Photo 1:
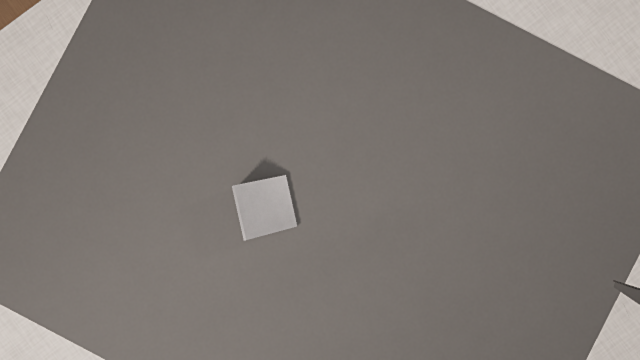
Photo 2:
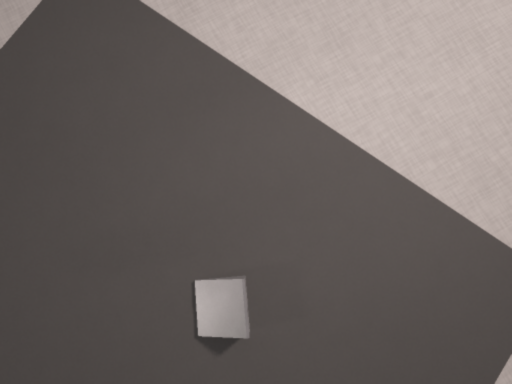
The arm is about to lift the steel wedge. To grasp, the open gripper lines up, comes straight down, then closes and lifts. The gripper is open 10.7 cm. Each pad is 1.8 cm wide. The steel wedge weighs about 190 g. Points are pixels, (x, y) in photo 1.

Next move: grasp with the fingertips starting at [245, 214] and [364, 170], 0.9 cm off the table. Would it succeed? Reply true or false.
false
